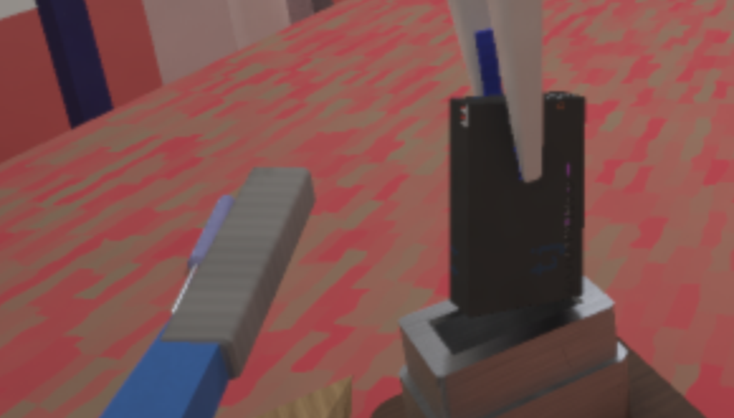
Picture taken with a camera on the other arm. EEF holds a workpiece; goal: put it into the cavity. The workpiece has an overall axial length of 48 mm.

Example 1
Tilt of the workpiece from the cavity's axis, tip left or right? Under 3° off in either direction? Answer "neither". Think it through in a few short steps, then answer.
Tip at (517, 299)
20 mm back along its center line: (517, 215)
If it were straight, that would be at (507, 223)
The difference has a component of 11.4 px right
At about 4.38 px/mm, that's 11.4 / 4.38 = 2.6 mm
Its upper end leans asin(2.6 / 20) = 7° that way, so its tip points left
Final answer: left
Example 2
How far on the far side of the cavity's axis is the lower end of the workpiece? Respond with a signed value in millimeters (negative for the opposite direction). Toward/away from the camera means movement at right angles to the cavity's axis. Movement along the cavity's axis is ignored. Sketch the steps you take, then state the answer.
Tip at (517, 299), cavity at (506, 311)
Gap along the axis ≈ 5.6 mm
Pushed straight in, it lands at (519, 319)
Its miss has a component of 10.2 px toward the camera
Scale that way ≈ 2.33 px/mm
Offset = 10.2 / 2.33 = 4.4 mm
Final answer: -4.4
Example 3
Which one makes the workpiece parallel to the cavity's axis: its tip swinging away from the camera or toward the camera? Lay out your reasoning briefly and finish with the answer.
If it were straight, the workpiece would be seen about 58° from end-on
It's seen about 70° from end-on
Its upper end leans 70 - 58 = 12° away from the camera, so its tip points toward the camera
Final answer: away
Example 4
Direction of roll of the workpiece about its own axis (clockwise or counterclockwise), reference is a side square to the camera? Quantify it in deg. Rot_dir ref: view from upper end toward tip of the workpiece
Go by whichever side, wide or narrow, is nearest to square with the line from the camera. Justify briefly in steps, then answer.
Across its tip, its midline runs from (459, 310) to (571, 288)
Square to the camera, that would run from (454, 300) to (578, 297)
So it's rolled about 25° counterclockwise
Final answer: 25° counterclockwise
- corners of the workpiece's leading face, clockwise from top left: (449, 302), (560, 281), (583, 296), (468, 318)
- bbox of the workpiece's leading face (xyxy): [449, 281, 583, 318]
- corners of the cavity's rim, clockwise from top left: (432, 321), (551, 276), (578, 301), (455, 351)
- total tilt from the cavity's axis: 14°
